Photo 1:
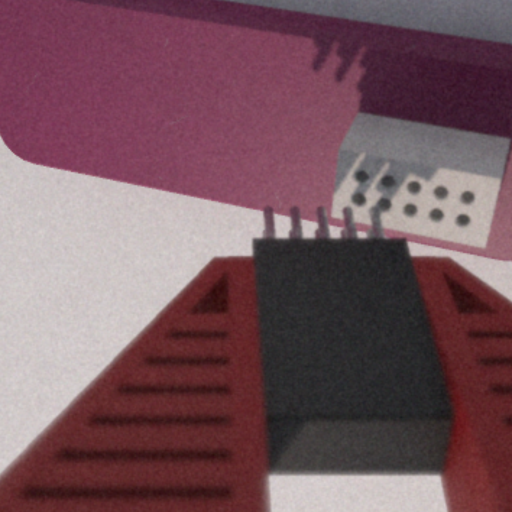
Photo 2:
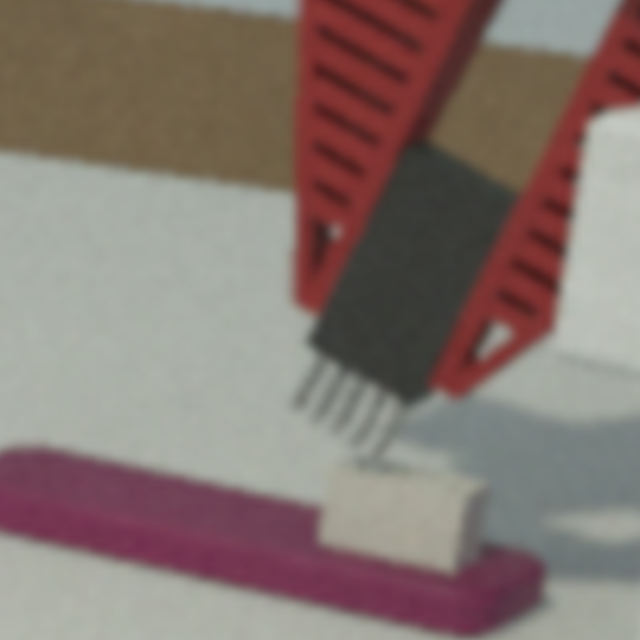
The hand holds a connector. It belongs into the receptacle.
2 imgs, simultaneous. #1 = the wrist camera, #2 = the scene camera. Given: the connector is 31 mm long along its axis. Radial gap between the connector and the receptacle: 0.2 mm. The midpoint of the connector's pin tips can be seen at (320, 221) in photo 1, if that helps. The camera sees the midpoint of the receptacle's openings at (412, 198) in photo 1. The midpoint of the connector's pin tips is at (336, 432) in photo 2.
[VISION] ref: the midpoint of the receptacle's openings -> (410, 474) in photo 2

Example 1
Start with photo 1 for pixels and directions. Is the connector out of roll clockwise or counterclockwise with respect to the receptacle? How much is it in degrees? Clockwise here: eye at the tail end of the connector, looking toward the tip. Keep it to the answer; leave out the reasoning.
1° counterclockwise
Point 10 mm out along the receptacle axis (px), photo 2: (424, 382)
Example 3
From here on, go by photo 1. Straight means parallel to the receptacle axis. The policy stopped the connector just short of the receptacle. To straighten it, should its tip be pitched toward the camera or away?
Its tip should be pitched toward the camera.
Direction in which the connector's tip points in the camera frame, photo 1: [0.00, -0.60, 0.80]
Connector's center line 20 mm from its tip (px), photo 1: (340, 352)
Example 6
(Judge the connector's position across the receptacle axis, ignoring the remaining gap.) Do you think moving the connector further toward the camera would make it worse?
No
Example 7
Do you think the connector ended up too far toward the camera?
No
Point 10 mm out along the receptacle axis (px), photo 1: (391, 254)
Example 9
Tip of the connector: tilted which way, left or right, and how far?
19° to the left
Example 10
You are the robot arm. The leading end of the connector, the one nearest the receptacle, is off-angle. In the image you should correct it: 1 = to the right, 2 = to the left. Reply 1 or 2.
1
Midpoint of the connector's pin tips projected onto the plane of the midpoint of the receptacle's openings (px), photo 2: (331, 464)
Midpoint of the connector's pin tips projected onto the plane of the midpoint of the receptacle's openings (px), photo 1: (328, 204)
